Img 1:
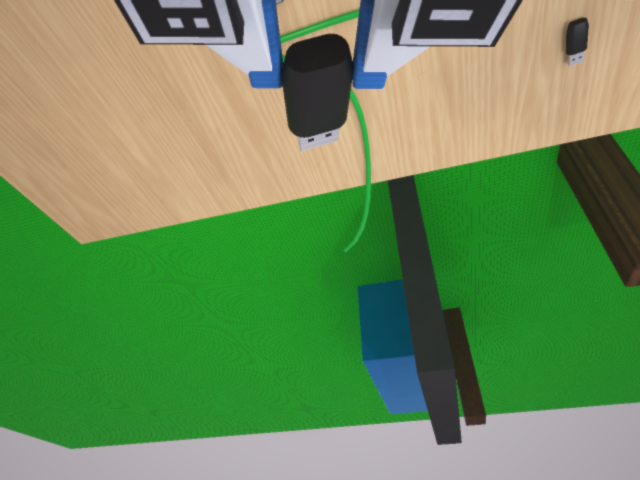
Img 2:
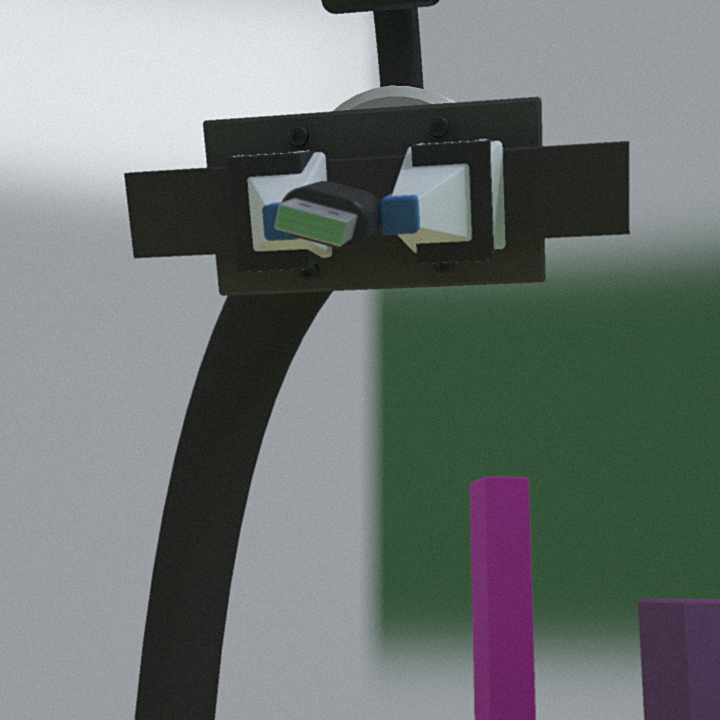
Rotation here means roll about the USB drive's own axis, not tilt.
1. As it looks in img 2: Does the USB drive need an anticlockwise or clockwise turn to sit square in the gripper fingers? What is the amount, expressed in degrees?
18° anticlockwise

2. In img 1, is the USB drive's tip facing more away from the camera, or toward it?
away
